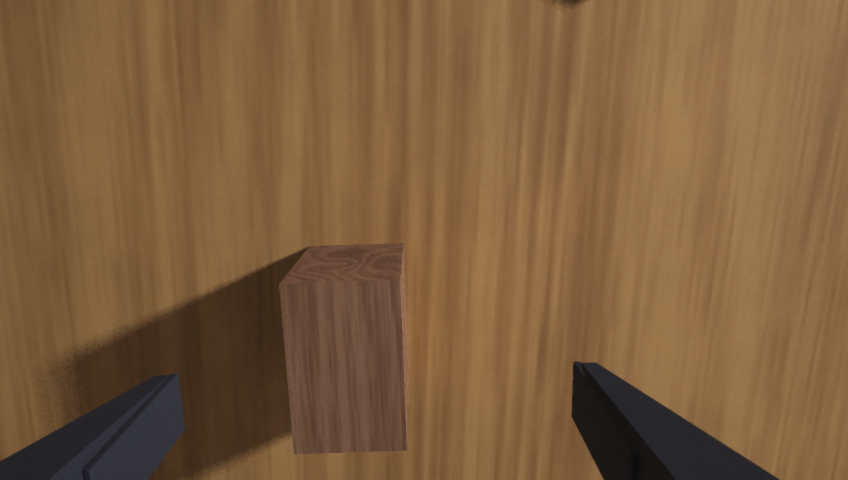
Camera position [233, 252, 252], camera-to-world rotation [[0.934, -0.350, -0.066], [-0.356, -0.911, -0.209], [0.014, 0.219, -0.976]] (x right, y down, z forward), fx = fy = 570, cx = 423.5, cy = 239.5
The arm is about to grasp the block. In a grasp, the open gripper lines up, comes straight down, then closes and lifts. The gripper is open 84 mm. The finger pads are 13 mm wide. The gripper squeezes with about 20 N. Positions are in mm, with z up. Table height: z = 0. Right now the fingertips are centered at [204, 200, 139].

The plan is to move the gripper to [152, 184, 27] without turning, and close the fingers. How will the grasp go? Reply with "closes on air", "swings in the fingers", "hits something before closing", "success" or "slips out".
hits something before closing

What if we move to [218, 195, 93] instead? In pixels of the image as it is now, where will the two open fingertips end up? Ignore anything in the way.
[292, 322] and [578, 314]

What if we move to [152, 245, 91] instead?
[13, 242] and [306, 234]
